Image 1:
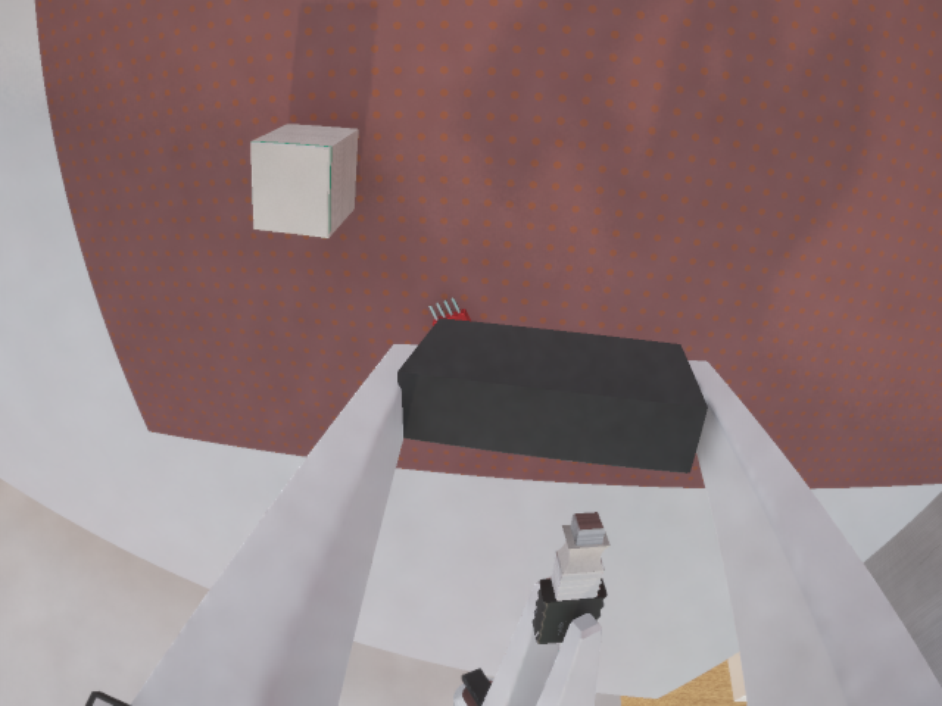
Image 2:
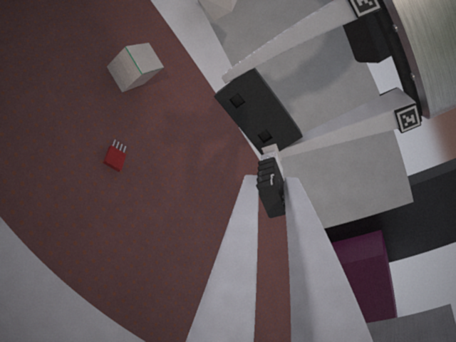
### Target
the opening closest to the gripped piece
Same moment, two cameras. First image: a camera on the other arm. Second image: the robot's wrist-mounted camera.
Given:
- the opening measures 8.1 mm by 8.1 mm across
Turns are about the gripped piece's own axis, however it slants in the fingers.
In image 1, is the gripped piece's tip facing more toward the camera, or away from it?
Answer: Toward
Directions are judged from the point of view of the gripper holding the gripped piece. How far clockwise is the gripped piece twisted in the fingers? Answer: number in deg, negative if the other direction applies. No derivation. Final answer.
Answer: -24
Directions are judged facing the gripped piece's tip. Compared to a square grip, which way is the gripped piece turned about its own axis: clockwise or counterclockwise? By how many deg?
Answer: Clockwise, 24°
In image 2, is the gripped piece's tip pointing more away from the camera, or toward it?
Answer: Away
